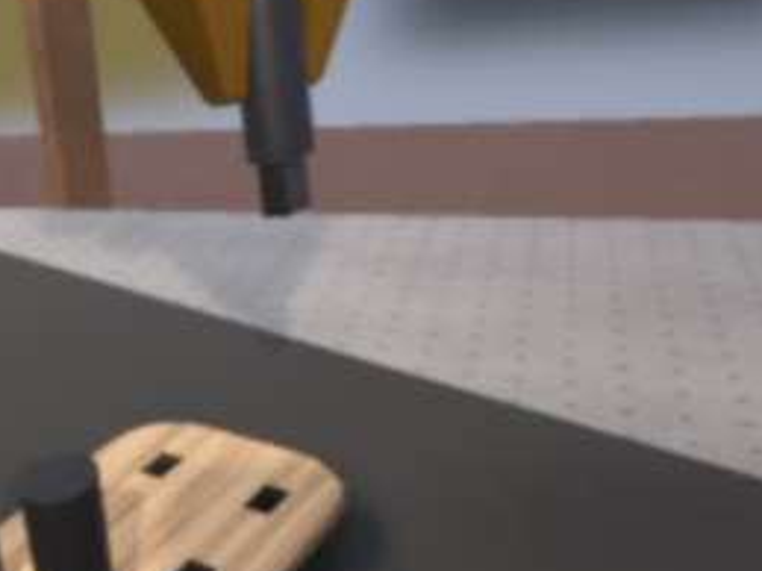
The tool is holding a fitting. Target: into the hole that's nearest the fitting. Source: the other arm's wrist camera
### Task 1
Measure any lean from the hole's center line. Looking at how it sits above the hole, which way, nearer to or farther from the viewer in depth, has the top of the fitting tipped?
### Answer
Away from the viewer
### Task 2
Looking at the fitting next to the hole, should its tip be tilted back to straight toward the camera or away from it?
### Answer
Its tip should be tilted back away from the camera.
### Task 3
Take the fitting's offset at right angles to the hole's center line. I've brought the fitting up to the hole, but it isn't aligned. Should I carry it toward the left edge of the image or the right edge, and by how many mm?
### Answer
The left edge, 4 mm
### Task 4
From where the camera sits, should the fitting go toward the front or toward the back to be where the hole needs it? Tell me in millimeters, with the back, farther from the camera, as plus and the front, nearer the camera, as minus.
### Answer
+2 mm
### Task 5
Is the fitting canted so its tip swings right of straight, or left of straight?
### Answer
Right
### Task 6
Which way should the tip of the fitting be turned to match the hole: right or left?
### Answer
Left
